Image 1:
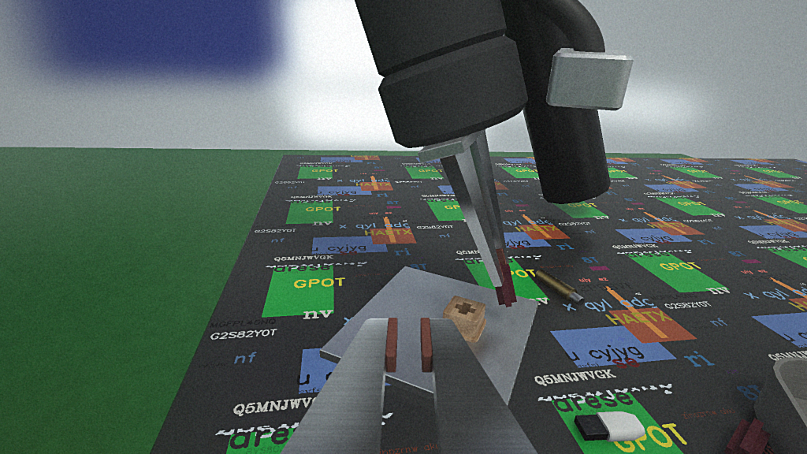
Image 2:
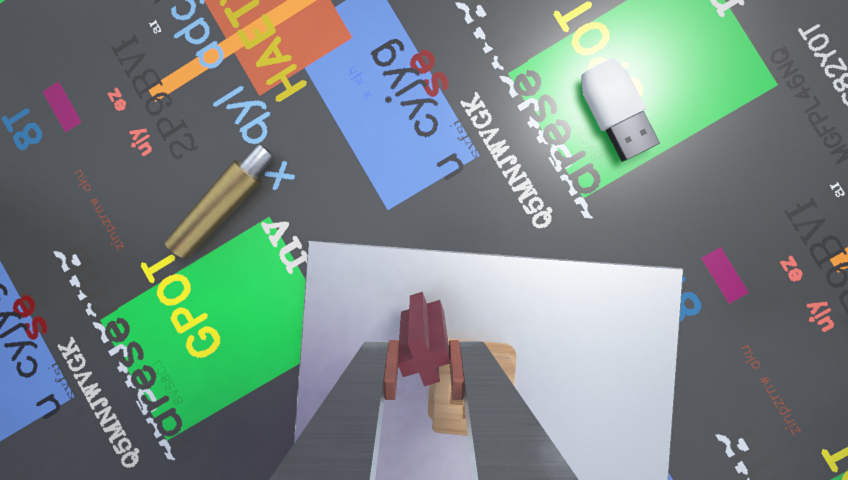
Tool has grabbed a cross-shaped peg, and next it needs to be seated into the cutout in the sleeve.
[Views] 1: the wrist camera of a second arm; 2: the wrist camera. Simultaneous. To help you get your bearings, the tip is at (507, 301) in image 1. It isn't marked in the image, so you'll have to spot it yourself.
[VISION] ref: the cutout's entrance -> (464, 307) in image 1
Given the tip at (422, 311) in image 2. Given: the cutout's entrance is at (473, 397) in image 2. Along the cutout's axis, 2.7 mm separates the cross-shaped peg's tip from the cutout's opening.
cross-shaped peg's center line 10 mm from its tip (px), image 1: (504, 289)
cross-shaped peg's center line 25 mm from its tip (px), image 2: (424, 358)
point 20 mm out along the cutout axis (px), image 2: (477, 425)
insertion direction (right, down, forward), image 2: [0.06, 0.00, 1.00]
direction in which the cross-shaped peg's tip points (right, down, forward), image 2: [-0.02, -0.30, 0.95]
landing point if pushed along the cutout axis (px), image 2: (423, 309)
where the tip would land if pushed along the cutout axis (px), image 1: (507, 305)
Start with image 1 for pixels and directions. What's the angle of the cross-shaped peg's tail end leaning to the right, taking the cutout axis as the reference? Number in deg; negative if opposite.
-18
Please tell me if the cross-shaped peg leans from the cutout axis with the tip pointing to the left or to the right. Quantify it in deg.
right, 18°
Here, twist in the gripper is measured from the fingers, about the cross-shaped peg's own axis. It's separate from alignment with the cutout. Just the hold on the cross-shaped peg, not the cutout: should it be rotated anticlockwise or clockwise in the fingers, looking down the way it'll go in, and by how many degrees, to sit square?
Clockwise, 18°
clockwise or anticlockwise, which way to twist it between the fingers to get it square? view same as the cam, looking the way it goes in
clockwise
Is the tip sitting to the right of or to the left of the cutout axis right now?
right
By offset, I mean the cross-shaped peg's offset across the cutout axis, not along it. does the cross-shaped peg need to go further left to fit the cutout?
yes
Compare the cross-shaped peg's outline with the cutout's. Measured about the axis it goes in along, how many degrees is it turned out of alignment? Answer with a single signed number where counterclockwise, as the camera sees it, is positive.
+22 degrees
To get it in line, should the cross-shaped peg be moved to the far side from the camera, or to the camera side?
To the camera side, 12.1 mm.
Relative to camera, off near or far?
Far
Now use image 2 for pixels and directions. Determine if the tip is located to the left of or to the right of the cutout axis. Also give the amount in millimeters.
left, 15.0 mm
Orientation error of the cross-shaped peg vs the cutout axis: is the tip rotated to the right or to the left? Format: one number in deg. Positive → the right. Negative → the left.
-5
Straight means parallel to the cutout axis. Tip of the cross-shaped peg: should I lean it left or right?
Right.
